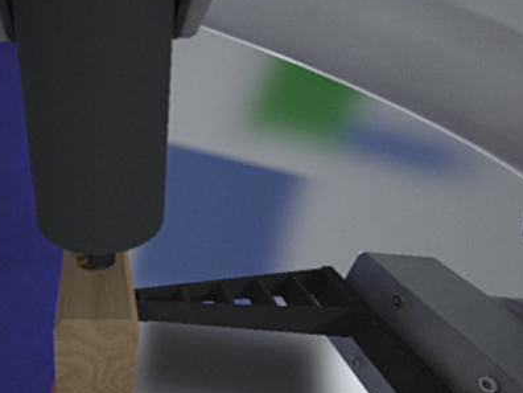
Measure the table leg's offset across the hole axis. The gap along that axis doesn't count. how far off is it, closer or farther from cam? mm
closer, 3 mm
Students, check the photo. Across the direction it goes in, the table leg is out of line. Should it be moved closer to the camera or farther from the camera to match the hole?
Farther
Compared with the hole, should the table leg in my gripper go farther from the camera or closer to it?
It should go farther from the camera.
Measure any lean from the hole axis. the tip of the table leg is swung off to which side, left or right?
right
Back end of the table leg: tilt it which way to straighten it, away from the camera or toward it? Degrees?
Away from the camera, 5°
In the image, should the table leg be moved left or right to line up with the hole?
Left
